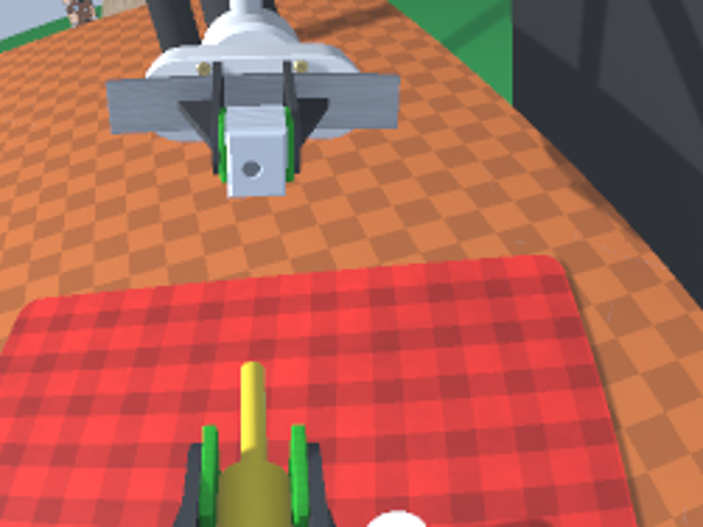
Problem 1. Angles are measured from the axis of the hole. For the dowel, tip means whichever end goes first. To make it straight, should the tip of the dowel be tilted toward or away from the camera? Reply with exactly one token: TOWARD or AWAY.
TOWARD
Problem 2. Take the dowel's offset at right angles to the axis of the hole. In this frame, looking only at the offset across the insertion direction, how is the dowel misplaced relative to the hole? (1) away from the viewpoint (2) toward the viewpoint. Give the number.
1
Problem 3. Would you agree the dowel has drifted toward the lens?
No
